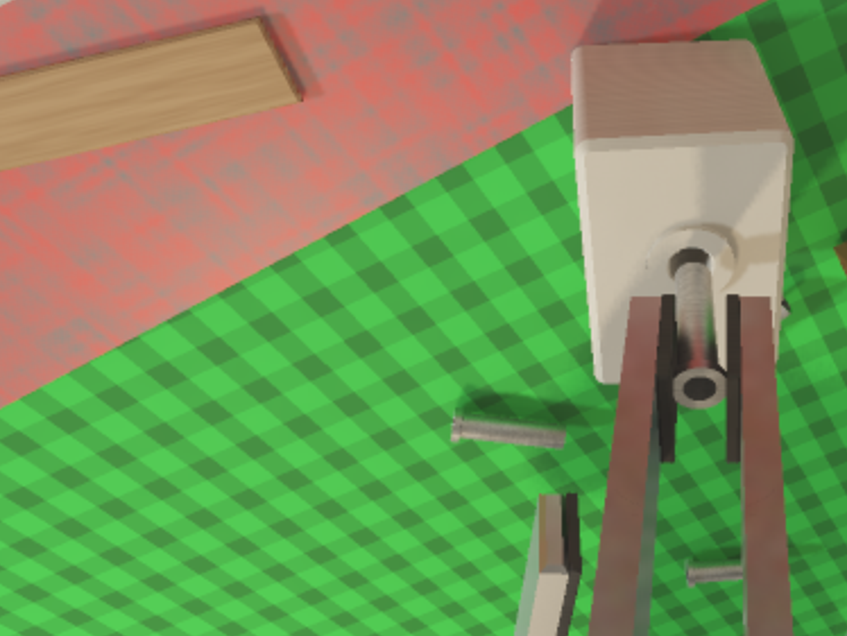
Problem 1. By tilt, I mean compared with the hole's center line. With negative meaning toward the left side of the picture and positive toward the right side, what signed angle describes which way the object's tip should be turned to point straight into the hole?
-5°
